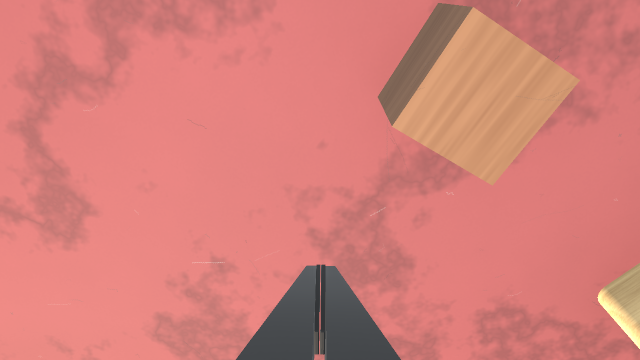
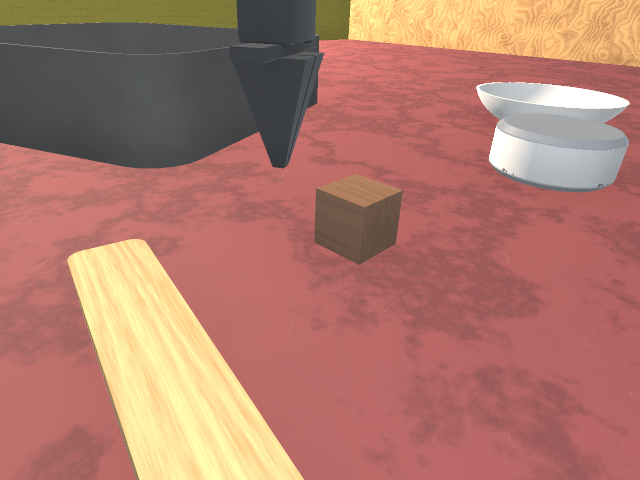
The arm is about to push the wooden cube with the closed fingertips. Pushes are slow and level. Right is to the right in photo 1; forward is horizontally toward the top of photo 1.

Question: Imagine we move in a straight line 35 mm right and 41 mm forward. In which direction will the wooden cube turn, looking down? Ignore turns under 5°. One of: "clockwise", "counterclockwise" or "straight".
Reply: counterclockwise

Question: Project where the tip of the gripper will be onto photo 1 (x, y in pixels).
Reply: [463, 138]
